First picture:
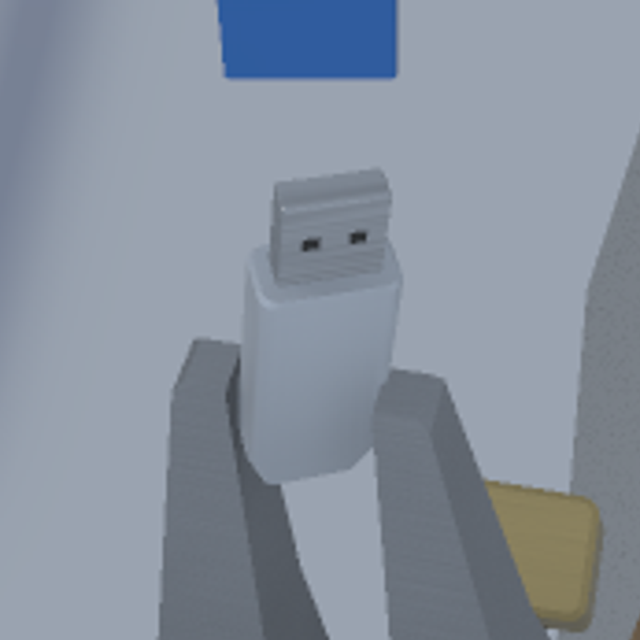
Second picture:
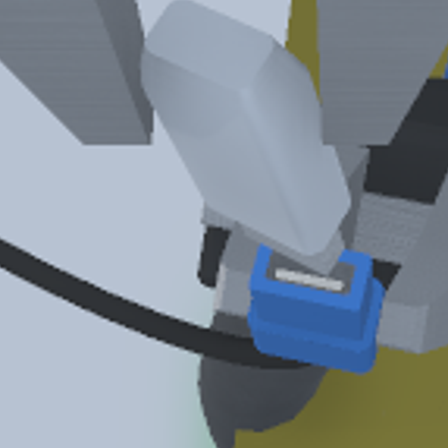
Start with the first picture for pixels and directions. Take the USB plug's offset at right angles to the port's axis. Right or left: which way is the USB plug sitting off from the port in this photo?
right
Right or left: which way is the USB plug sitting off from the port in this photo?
right
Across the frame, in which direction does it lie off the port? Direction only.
right
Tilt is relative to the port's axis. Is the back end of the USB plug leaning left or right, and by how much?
Left, 6°
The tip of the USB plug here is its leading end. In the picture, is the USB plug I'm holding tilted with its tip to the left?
No
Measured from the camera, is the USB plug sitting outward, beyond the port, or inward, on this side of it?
Outward
